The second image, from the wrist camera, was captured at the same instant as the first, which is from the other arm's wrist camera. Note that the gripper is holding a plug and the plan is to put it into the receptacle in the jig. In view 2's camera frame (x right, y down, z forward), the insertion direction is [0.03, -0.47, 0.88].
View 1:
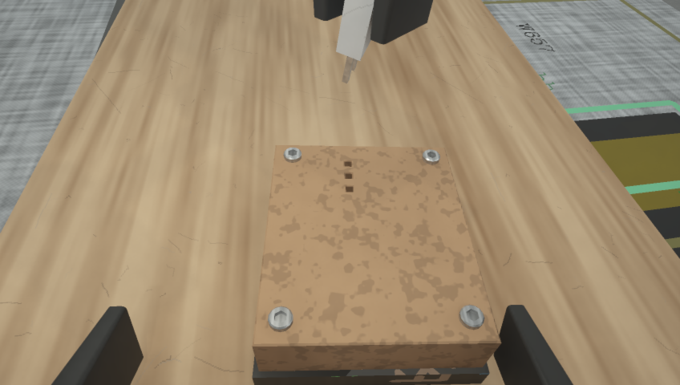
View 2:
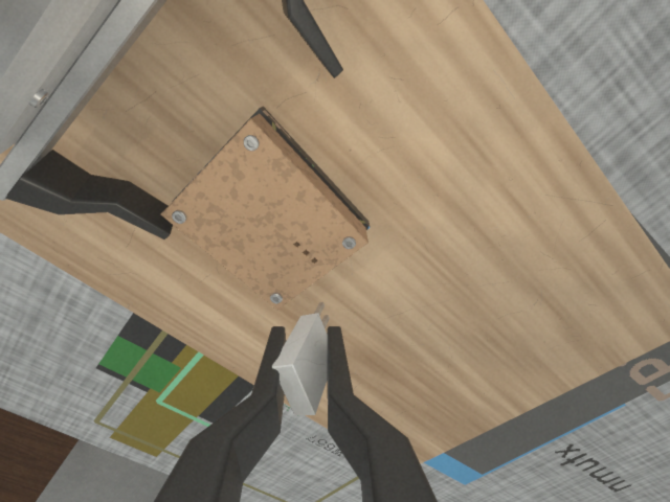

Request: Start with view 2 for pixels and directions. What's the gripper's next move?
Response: Tilt the plug's tail end 13.5° to the right and 5.0° away from the viewer, pivoting on its leading end. Twist it 21.4° anticlockwise, as seen from its tail end. Shift the plug 10.3 mm to the left and 9.2 mm toward the viewer. Then push it straight in.

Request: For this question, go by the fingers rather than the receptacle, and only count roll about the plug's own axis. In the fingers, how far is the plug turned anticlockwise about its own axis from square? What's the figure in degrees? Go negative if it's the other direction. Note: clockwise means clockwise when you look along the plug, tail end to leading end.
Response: +20.3
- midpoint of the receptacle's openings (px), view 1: (348, 175)
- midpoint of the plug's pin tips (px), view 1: (352, 68)
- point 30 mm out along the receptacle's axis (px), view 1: (356, 85)
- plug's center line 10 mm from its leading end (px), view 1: (359, 37)
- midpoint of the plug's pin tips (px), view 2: (326, 316)
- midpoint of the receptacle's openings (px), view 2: (305, 253)
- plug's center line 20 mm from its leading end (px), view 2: (309, 355)
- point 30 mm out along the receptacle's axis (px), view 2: (297, 299)
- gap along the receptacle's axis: 26.3 mm
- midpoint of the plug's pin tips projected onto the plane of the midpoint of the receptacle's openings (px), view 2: (328, 274)
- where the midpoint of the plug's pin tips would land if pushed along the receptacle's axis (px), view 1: (346, 143)
